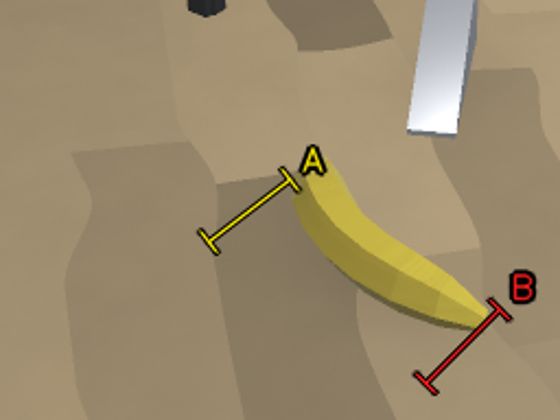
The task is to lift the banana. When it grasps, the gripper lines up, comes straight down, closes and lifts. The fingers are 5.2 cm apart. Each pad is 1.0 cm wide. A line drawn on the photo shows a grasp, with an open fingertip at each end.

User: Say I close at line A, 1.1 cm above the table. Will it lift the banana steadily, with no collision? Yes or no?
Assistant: No
